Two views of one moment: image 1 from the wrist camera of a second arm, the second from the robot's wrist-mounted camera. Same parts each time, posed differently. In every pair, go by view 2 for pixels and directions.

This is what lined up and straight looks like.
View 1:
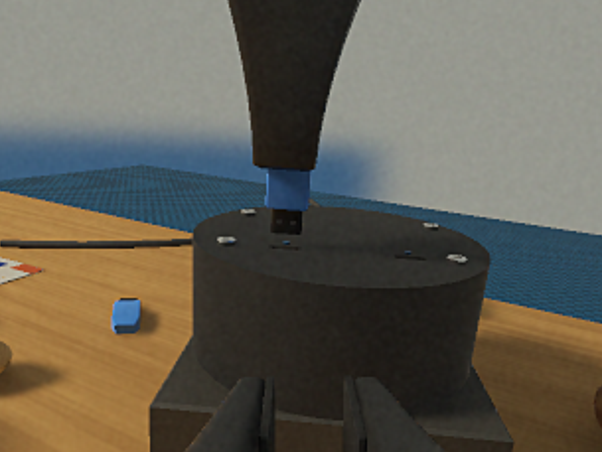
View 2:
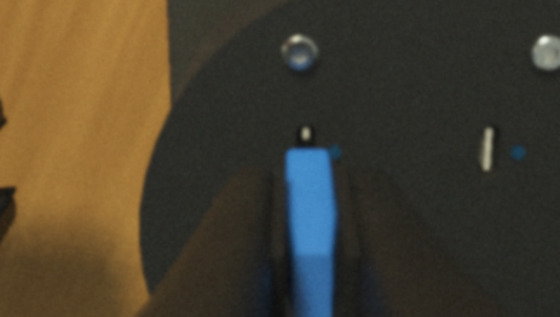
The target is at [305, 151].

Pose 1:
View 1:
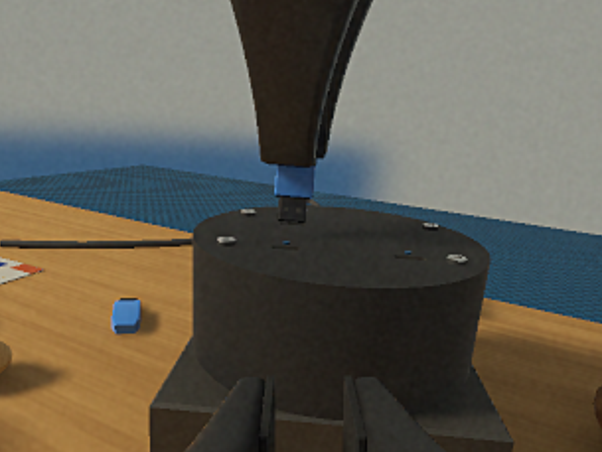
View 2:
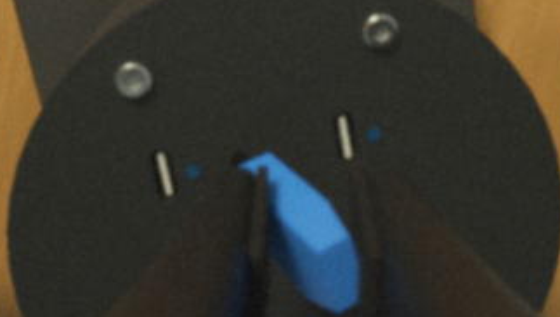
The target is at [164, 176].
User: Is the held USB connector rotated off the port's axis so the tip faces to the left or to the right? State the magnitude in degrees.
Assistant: 19 deg left
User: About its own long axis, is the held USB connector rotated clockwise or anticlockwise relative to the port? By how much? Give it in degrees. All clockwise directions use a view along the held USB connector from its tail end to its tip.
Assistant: 5 deg anticlockwise
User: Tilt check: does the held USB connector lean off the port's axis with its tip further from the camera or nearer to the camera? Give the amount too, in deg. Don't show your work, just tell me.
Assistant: 5 deg further
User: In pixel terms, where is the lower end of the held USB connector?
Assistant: [243, 176]
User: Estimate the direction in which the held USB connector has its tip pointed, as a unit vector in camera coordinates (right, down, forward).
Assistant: [-0.41, -0.12, 0.90]

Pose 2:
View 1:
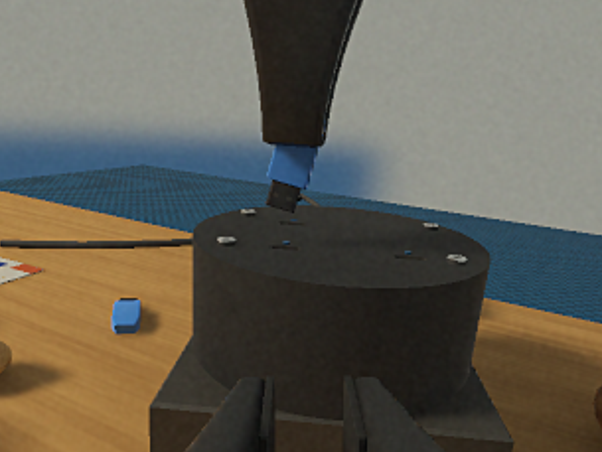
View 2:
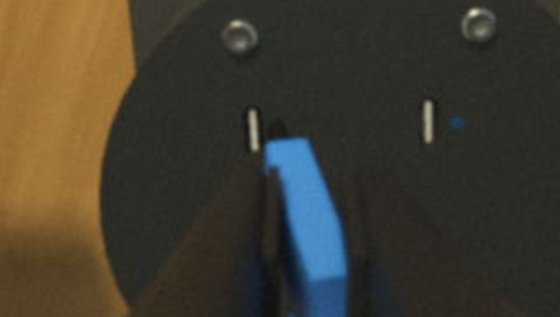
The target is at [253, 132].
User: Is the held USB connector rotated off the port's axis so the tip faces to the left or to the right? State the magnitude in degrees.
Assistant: 13 deg left
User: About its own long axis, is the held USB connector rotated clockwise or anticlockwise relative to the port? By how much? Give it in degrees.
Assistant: 3 deg clockwise
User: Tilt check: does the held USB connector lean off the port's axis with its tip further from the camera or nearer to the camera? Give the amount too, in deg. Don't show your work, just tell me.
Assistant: 10 deg nearer
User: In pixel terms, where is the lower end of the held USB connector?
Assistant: [275, 142]
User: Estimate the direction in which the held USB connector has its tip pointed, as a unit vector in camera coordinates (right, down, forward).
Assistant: [-0.21, -0.40, 0.89]

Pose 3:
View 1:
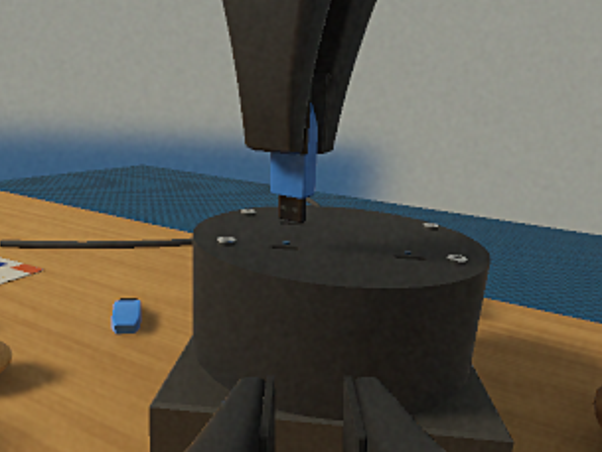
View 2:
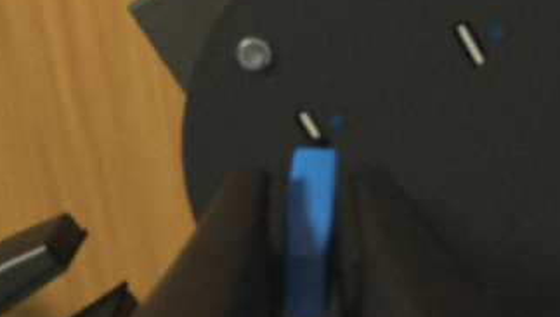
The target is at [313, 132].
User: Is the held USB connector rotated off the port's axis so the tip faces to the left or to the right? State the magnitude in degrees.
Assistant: 3 deg right
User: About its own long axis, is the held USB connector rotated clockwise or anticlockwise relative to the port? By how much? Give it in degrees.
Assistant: 31 deg clockwise
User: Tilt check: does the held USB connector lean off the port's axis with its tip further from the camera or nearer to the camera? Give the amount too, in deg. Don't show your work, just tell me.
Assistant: 0 deg
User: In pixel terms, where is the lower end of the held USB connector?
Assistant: [318, 161]
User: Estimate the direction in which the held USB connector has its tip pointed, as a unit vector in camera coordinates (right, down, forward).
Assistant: [0.09, -0.23, 0.97]

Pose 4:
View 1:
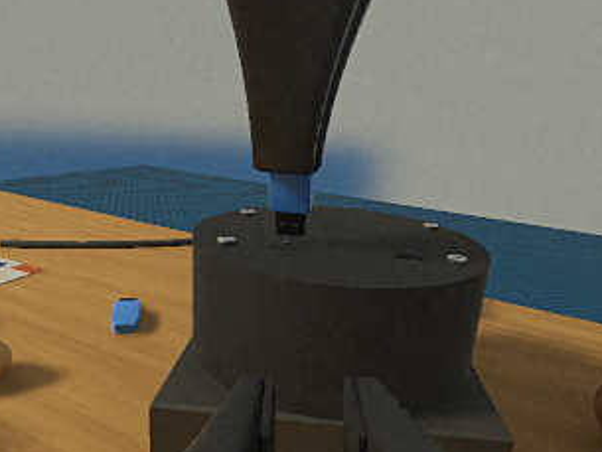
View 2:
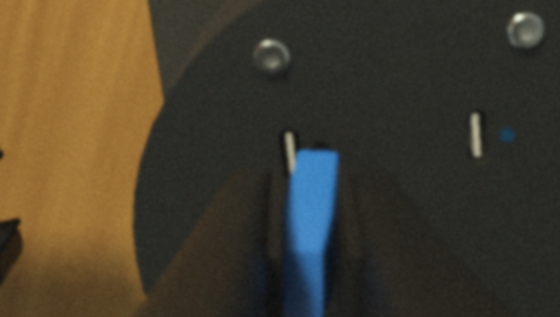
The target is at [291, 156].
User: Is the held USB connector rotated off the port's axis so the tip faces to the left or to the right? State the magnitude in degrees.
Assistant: 5 deg right
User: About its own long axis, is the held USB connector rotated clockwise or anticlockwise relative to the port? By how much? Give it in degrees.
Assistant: 7 deg clockwise
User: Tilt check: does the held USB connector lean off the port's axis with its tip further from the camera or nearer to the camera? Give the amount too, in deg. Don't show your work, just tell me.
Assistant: 1 deg further
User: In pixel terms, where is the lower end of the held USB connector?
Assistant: [320, 166]
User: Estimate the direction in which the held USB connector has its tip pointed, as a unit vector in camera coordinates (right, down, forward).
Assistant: [0.10, -0.19, 0.98]

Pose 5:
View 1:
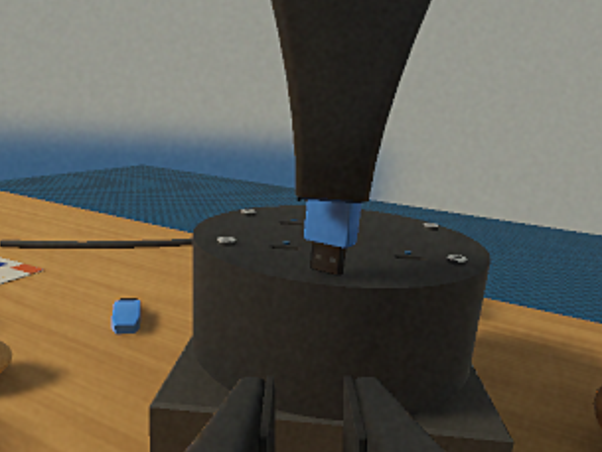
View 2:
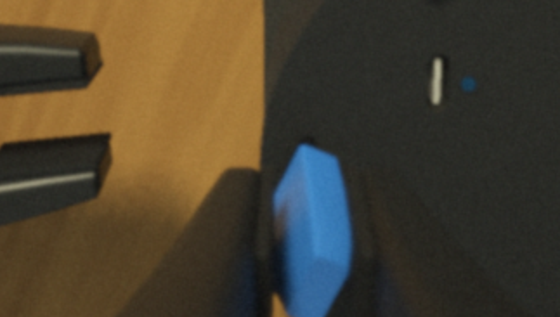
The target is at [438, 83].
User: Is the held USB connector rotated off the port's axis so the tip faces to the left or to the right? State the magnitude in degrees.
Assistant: 2 deg left
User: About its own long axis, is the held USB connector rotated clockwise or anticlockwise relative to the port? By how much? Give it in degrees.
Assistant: 25 deg clockwise
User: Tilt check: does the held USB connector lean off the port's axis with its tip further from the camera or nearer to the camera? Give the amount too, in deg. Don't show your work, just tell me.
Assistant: 3 deg nearer
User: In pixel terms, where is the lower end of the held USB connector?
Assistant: [298, 159]
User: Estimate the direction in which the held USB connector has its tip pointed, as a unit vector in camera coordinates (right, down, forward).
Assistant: [-0.05, -0.25, 0.97]
